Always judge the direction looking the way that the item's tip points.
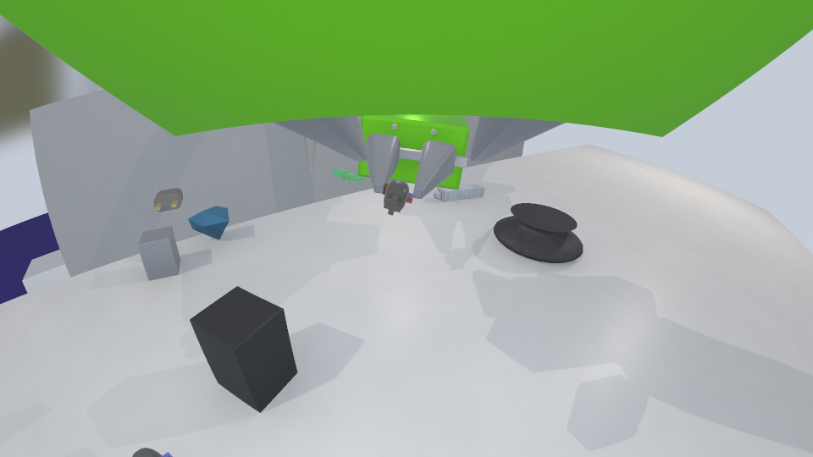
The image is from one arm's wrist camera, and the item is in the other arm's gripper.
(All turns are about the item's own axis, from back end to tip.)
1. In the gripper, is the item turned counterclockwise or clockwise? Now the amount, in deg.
10° counterclockwise
